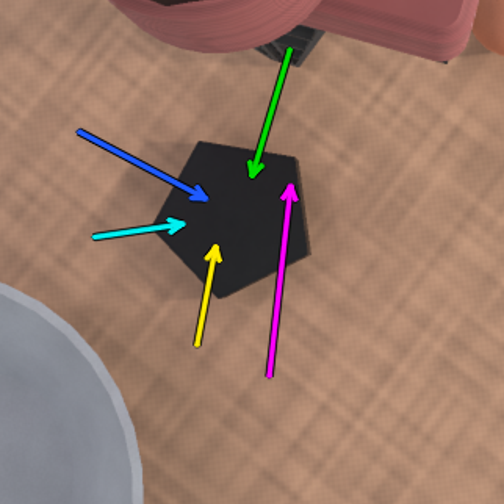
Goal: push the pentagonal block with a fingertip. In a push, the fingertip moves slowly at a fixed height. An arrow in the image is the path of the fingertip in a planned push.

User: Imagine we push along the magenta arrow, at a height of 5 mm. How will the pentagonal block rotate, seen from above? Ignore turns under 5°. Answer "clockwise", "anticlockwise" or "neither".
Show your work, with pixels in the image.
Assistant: The push goes from (269, 375) to (290, 186).
In the image, it goes mostly up.
The center of mass is at (236, 216).
The push's line passes right of the center of mass.
Pushing up, right of the center of mass, turns it counterclockwise.
Answer: anticlockwise
